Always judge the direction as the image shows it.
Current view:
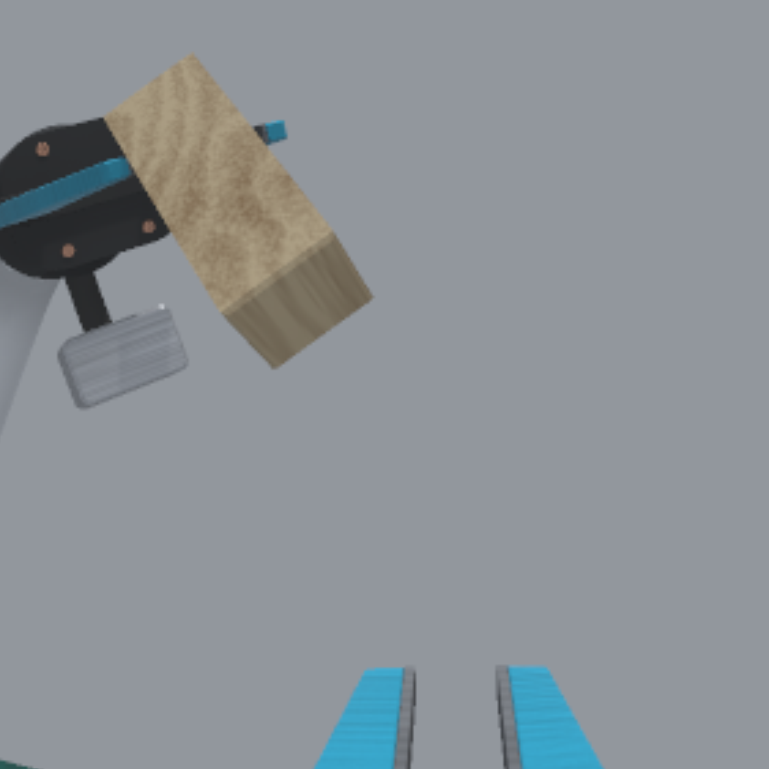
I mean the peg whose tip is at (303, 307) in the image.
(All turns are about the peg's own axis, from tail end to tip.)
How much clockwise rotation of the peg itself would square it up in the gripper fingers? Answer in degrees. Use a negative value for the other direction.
31.8

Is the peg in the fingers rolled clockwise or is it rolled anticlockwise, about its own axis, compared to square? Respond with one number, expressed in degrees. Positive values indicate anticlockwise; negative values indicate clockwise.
31.8
